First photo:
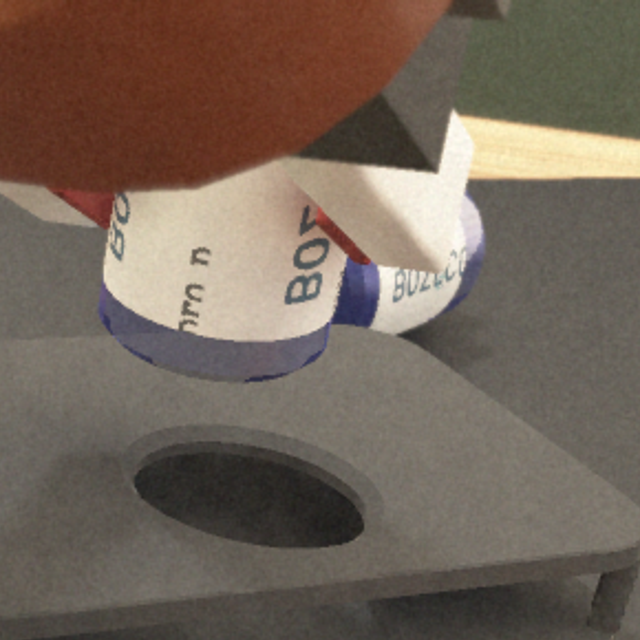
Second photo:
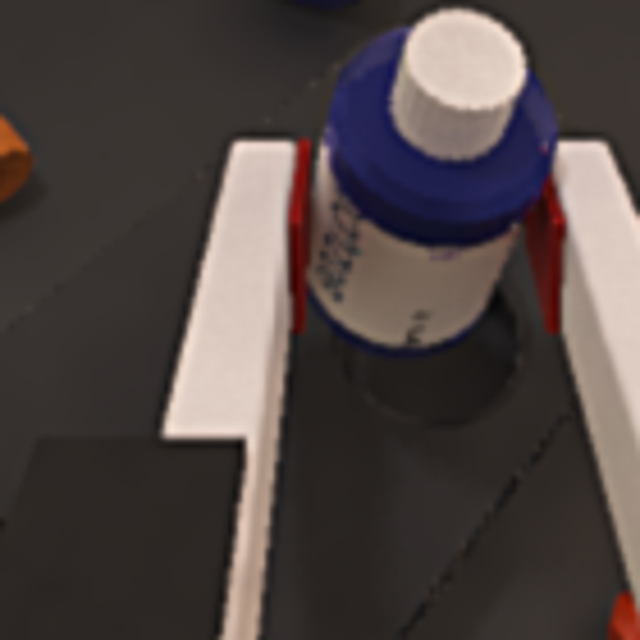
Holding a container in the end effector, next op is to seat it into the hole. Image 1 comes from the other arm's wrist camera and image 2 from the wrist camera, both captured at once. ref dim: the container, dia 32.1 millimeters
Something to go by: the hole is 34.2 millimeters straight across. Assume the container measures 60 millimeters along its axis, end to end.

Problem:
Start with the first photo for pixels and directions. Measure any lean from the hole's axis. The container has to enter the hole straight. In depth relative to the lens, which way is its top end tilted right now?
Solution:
Toward the lens
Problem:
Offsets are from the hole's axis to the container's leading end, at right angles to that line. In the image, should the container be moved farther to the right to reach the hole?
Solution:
Yes
